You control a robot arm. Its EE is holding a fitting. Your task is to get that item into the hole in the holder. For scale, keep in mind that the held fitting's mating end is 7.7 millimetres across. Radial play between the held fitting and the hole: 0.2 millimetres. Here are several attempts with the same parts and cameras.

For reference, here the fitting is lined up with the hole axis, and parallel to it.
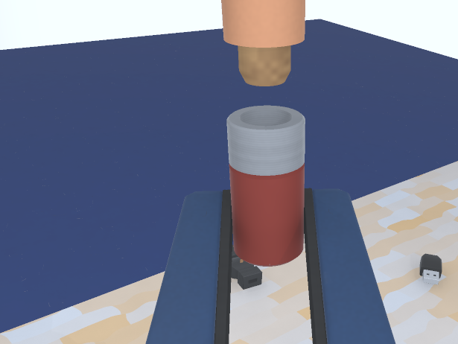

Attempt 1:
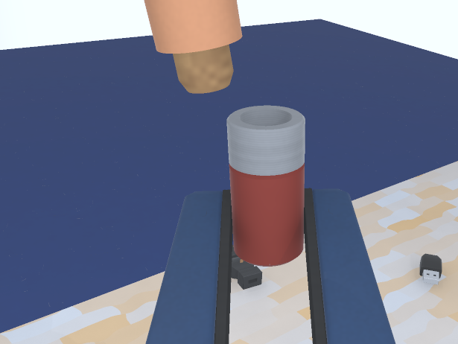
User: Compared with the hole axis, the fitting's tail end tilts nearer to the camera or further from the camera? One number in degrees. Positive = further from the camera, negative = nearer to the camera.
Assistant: 1
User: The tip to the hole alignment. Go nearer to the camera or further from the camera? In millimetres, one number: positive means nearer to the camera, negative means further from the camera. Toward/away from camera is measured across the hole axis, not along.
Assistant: -5
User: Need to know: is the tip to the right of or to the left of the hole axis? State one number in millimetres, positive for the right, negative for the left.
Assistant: -8
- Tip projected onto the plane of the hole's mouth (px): [211, 130]
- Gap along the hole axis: 6 mm

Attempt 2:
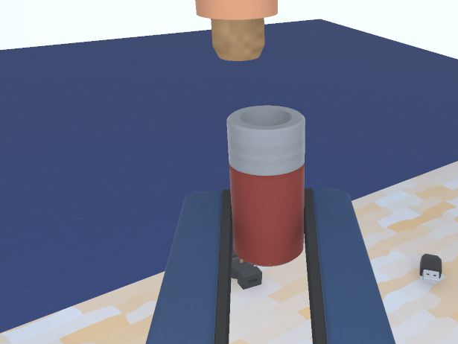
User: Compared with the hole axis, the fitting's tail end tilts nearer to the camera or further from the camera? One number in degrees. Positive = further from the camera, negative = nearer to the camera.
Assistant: 1
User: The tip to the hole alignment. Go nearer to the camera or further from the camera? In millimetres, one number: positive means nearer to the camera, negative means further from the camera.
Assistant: 2
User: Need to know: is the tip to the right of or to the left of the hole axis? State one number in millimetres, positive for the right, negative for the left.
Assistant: -4
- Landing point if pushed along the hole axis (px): [241, 113]
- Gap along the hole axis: 9 mm

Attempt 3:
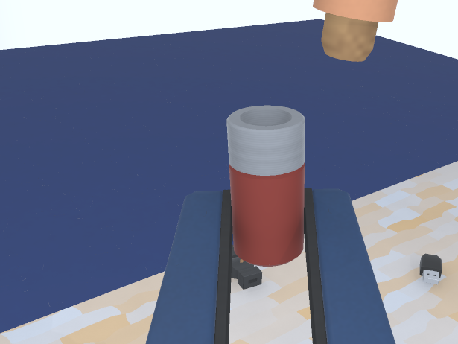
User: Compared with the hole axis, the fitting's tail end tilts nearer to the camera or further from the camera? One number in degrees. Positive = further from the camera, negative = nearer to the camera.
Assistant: 2
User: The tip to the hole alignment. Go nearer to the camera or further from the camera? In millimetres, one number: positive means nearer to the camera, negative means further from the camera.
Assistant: 1
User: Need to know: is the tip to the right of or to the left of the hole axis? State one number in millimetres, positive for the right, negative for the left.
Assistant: 12
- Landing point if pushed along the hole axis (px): [342, 115]
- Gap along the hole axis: 9 mm

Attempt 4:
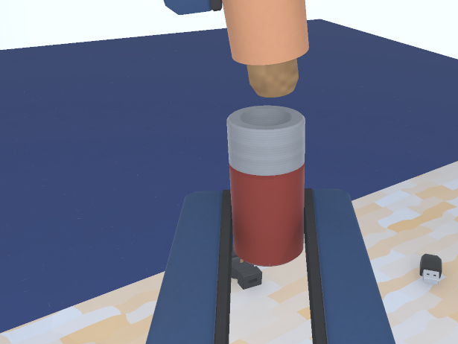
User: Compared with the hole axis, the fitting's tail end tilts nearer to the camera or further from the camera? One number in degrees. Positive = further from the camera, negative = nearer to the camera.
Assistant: -5
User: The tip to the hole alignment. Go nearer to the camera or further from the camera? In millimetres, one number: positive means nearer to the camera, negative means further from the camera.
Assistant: 3
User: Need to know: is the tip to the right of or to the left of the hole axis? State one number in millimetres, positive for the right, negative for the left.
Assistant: 2
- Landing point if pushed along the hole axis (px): [275, 109]
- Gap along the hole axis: 3 mm

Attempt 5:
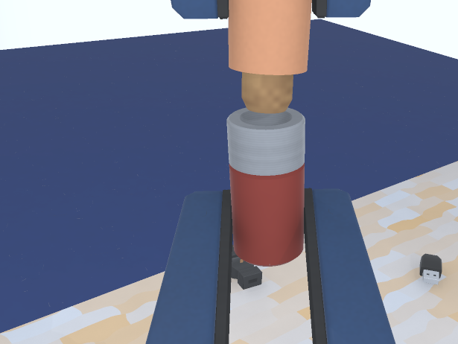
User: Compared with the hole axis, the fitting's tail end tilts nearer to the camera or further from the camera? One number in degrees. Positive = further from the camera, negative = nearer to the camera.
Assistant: 5
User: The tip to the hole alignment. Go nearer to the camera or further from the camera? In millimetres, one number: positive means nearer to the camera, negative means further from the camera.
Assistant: 0
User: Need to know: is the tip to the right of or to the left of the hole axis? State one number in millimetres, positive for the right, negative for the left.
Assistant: 0
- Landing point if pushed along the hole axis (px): [266, 117]
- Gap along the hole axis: 1 mm

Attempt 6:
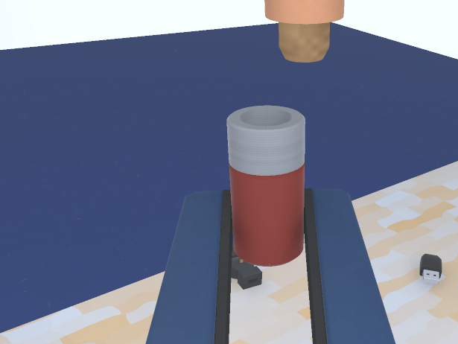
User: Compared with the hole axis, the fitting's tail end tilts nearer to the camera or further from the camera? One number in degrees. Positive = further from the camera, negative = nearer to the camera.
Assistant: -1
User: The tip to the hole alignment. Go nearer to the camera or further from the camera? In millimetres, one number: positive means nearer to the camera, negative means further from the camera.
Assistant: 4
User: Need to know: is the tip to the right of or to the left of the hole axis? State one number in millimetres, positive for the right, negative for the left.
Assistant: 6
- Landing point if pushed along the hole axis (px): [303, 108]
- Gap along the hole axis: 8 mm

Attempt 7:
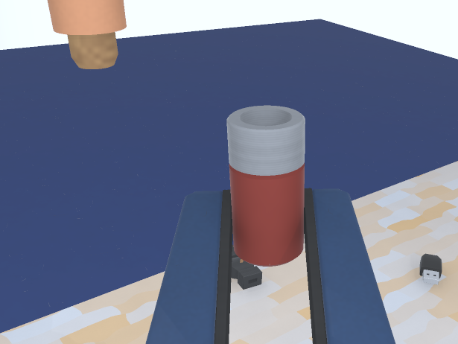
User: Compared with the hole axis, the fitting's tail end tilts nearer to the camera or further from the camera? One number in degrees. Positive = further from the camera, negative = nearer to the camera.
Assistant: 0
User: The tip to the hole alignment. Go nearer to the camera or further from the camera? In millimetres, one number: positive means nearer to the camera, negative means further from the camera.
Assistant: 20
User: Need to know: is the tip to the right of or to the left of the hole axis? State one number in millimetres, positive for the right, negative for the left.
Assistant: -26
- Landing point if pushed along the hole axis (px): [100, 88]
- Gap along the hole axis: 4 mm
